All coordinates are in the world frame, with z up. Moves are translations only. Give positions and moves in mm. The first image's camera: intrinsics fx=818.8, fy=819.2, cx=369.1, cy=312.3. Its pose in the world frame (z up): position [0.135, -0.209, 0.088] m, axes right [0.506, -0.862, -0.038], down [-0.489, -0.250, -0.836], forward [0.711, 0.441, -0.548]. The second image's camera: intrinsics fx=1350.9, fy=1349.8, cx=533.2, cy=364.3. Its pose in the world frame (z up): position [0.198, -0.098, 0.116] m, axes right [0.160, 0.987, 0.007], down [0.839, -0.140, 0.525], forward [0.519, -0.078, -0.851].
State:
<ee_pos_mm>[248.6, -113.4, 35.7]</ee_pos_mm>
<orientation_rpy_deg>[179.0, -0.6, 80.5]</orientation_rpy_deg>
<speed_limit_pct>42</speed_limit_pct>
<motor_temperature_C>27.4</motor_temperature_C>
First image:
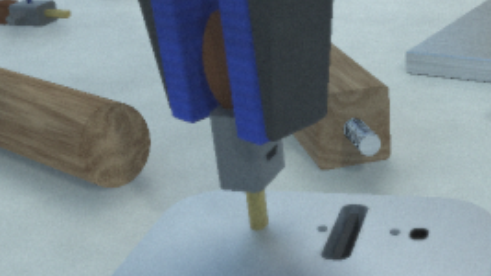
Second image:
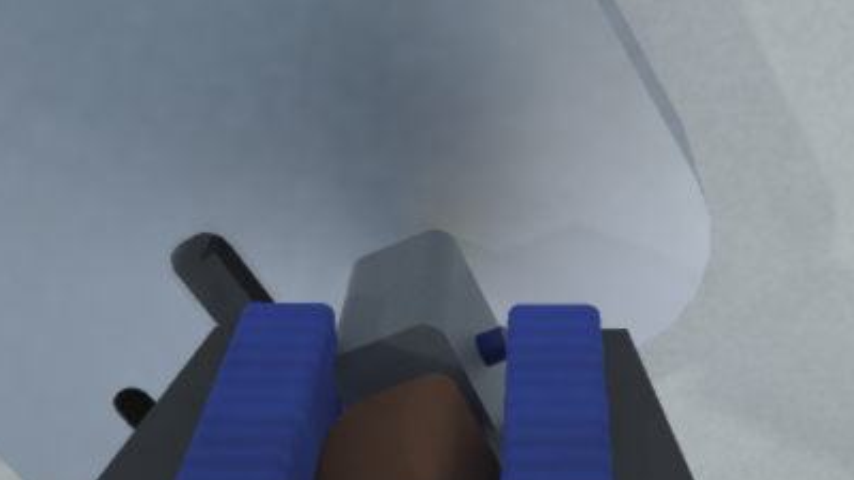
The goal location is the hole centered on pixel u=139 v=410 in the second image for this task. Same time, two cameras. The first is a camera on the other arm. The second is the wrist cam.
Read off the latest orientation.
[179.0, -0.6, 80.5]

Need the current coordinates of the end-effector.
[248.6, -113.4, 35.7]
